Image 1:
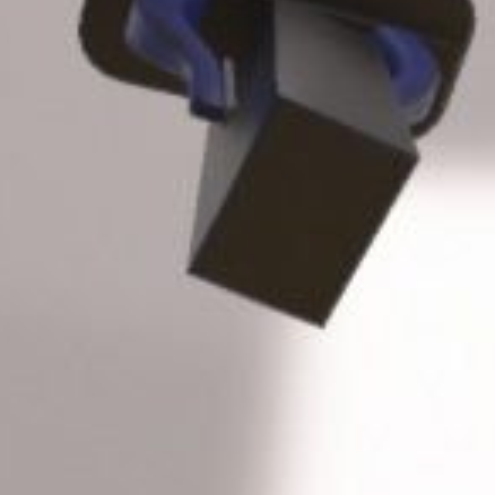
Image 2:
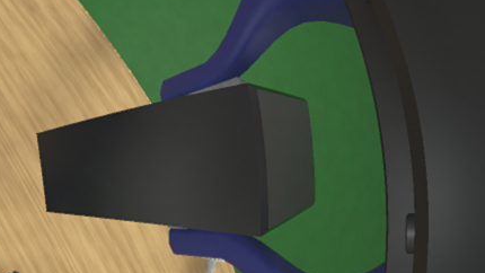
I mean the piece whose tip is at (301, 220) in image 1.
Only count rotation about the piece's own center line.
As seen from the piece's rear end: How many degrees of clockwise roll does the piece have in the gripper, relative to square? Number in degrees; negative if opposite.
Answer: -9.7
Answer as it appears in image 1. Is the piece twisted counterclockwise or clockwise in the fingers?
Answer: Clockwise
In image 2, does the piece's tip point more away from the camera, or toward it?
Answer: Away
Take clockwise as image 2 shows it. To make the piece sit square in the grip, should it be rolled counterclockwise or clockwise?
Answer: Clockwise
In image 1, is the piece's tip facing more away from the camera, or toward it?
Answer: Toward
